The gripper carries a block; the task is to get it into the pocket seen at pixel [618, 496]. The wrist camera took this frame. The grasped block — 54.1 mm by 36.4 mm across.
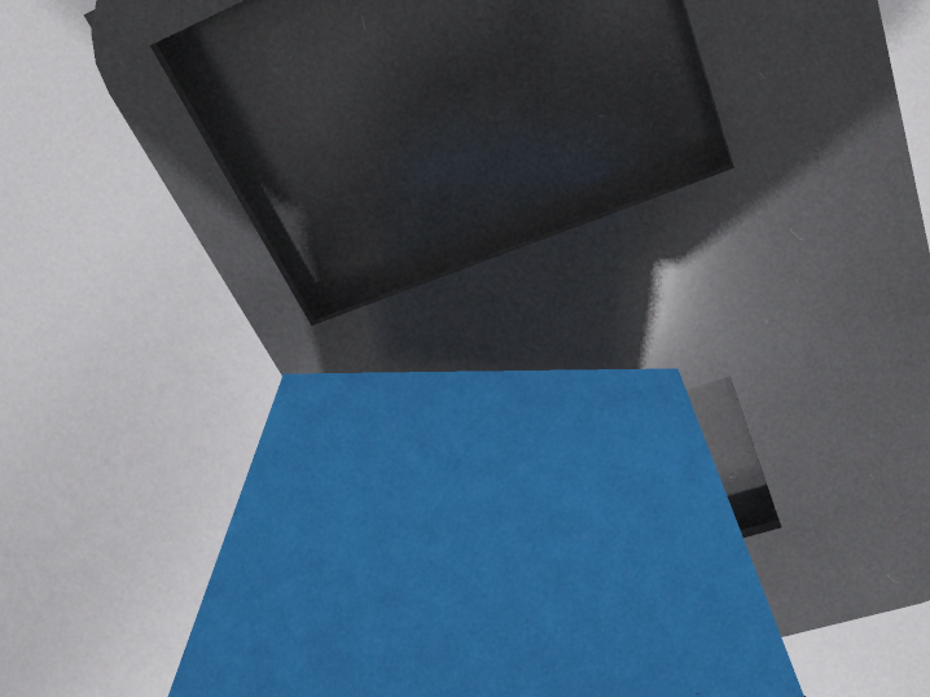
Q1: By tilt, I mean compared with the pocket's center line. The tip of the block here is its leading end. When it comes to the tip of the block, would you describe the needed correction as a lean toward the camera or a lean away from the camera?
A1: Away

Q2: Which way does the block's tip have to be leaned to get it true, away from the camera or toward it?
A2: Away

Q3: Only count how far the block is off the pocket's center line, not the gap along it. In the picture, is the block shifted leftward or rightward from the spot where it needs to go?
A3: It's shifted leftward.

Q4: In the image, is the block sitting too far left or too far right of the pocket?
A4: Left

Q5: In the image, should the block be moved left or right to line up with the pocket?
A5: Right

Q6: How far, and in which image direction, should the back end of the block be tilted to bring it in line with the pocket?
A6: 3° to the left

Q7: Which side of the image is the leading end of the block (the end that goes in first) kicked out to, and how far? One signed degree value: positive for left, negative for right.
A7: 3°

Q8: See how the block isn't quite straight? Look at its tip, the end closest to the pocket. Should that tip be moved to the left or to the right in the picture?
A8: Right

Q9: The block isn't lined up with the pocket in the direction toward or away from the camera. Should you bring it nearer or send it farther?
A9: Farther

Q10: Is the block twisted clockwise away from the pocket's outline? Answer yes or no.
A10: Yes
